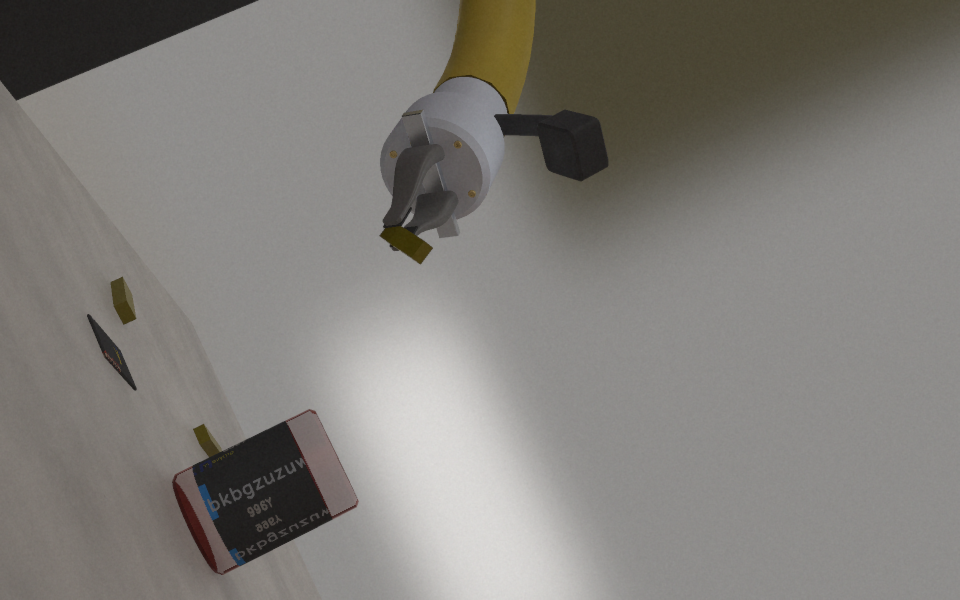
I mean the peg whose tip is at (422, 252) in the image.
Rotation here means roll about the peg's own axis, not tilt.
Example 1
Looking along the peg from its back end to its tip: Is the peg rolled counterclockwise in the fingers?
No

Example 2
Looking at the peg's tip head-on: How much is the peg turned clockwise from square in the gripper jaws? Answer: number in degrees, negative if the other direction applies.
-30

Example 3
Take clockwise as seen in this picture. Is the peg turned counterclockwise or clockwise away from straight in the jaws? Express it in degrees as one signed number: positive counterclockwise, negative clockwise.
+30

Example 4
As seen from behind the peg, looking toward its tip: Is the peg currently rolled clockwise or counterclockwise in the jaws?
Clockwise
